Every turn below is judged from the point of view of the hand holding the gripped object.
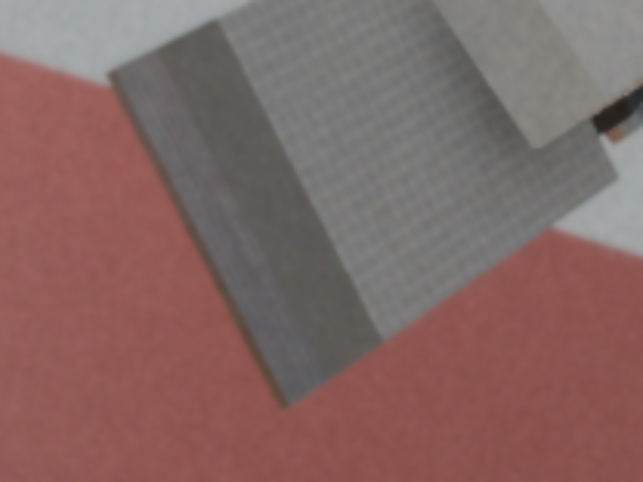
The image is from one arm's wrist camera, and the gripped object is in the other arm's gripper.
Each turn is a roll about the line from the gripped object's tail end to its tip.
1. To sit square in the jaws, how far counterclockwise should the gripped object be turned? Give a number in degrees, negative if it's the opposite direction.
-10
